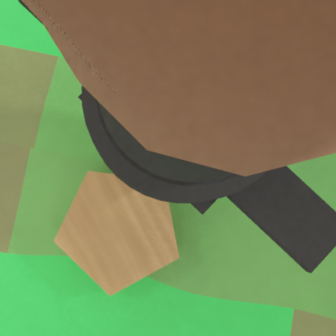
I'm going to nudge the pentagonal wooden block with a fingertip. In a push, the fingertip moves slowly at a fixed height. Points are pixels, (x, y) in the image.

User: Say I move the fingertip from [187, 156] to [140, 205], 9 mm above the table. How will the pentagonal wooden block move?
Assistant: It slides along with almost no turn.
